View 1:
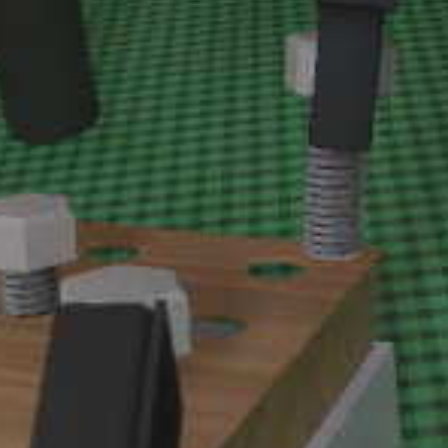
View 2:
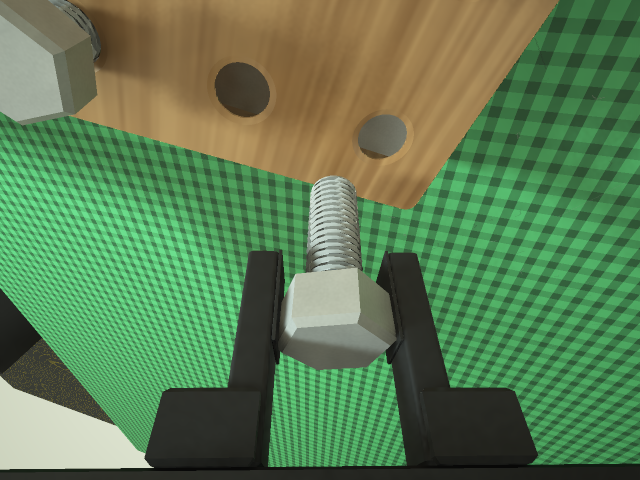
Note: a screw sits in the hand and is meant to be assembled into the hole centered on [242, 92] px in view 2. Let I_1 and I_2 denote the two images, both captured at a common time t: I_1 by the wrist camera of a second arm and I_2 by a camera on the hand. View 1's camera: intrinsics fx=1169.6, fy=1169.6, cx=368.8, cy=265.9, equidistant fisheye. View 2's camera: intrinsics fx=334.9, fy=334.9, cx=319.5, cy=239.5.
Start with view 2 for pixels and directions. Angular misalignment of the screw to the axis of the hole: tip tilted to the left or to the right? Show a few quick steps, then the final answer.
Tip at (333, 193)
50 mm back along its center line: (334, 322)
If it were straight, that would be at (342, 319)
The difference has a component of 6.3 px to the left
At about 4.08 px/mm, that's 6.3 / 4.08 = 1.5 mm
Its back end leans asin(1.5 / 50) = 2° that way, so its tip points to the right
Final answer: Right
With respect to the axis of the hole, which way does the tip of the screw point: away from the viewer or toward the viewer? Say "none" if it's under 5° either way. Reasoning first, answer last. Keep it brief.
Tip at (333, 193)
50 mm back along its center line: (334, 322)
If it were straight, that would be at (342, 319)
The difference has a component of 4.0 px away from the viewer
At about 2.34 px/mm, that's 4.0 / 2.34 = 1.7 mm
Its back end leans asin(1.7 / 50) = 2° that way, so its tip points toward the viewer
Final answer: none
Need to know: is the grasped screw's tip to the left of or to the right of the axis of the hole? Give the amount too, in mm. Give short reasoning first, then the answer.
Tip at (333, 193), hole at (242, 92)
Gap along the axis ≈ 9.6 mm
Pushed straight in, it lands at (332, 177)
Its miss has a component of 96.8 px to the right
Scale that way ≈ 3.02 px/mm
Offset = 96.8 / 3.02 = 32.1 mm
Final answer: Right, 32.1 mm
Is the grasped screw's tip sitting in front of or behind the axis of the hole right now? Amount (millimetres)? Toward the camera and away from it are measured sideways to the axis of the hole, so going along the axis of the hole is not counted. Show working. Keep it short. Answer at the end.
View 2: tip at (333, 193), hole at (242, 92)
View 1: tip at (332, 251), hole at (213, 324)
Let g be the gap along the axis, d the offset away from view 2's camera, and s the offset to the right in view 2
s ≈ 32.0 mm
In view 2 it looks 15.9 mm out along the axis: 0.4 g + 0.86 d - 0.32 s = 15.9
In view 1 it looks 18.3 mm out along the axis: 0.93 g - 0.07 d + 0.35 s = 18.3
Solving: g = 9.6 mm, d = 25.9 mm
Final answer: Behind, 25.9 mm
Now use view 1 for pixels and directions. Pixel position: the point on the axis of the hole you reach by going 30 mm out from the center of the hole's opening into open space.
(209, 205)
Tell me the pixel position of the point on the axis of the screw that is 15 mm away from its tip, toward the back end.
(334, 196)
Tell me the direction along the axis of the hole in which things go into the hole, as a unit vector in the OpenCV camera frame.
[-0.01, 0.95, 0.31]
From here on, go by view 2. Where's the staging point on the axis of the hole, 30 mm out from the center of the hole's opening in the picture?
(223, 142)
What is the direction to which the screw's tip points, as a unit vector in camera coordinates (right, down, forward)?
[0.02, -0.73, 0.69]
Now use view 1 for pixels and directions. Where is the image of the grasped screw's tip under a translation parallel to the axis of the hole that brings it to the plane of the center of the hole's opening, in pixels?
(332, 285)
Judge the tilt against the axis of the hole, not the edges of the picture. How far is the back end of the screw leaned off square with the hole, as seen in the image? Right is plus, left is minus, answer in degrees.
2°
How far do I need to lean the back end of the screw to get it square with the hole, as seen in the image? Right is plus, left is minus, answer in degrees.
-2°
